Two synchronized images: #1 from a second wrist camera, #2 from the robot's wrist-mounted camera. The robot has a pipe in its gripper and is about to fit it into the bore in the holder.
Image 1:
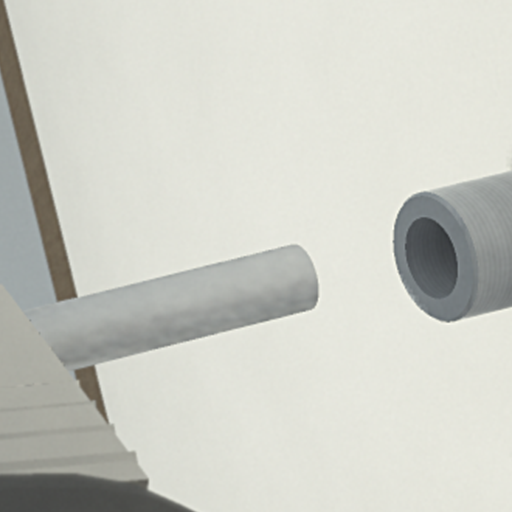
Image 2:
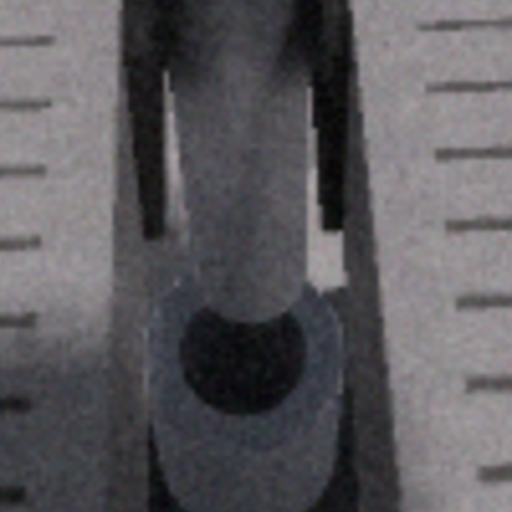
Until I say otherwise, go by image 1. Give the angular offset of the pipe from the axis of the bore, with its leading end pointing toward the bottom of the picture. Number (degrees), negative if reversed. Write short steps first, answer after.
Leading end at [301, 277]
30 mm back along its center line: [68, 335]
If it were straight, that would be at [68, 333]
The difference has a component of 1.7 px toward the bottom of the picture
At about 8.24 px/mm, that's 1.7 / 8.24 = 0.2 mm
Its rear end leans asin(0.2 / 30) = 0° that way
Answer: 0
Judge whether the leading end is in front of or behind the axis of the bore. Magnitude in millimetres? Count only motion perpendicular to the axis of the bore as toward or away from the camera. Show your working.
Image 1: leading end at [301, 277], bore at [430, 258]
Image 2: leading end at [250, 268], bore at [243, 352]
Let g be the gap along the axis, d the offset away from image 1's camera, and s the offset downward in image 1
s ≈ -1.5 mm
In image 1 it looks 14.2 mm out along the axis: 0.85 g + 0.52 d = 14.2
In image 2 it looks 0.8 mm across the axis (right is positive): -0.79 d - 0.62 s = 0.8
Solving: g = 16.6 mm, d = 0.2 mm
Answer: behind, 0.2 mm
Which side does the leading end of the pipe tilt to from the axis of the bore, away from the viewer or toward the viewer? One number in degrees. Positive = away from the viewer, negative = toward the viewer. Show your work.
Leading end at [301, 277]
30 mm back along its center line: [68, 335]
If it were straight, that would be at [68, 333]
The difference has a component of 0.3 px away from the viewer
At about 1.55 px/mm, that's 0.3 / 1.55 = 0.2 mm
Its rear end leans asin(0.2 / 30) = 0° that way
Answer: 0
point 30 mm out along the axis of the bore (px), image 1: [201, 314]
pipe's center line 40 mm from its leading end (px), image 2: [237, 38]
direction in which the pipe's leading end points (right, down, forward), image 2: [0.01, 0.49, 0.87]
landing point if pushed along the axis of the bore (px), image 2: [252, 336]
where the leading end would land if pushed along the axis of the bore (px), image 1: [426, 246]
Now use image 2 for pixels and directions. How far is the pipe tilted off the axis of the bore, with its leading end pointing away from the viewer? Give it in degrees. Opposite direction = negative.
0
